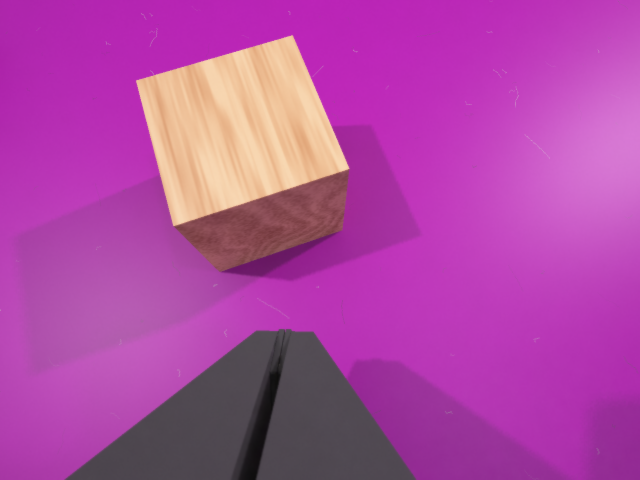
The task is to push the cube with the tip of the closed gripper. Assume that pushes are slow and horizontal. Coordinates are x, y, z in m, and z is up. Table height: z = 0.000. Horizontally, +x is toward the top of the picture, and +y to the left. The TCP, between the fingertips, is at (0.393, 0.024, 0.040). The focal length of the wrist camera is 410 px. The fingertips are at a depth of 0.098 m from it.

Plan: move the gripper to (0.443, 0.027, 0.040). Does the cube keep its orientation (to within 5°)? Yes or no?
No

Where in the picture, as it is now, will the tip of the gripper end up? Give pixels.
(276, 163)

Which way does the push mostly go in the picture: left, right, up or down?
up

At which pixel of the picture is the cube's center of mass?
(252, 165)

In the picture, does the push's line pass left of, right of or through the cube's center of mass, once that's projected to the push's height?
Right of it
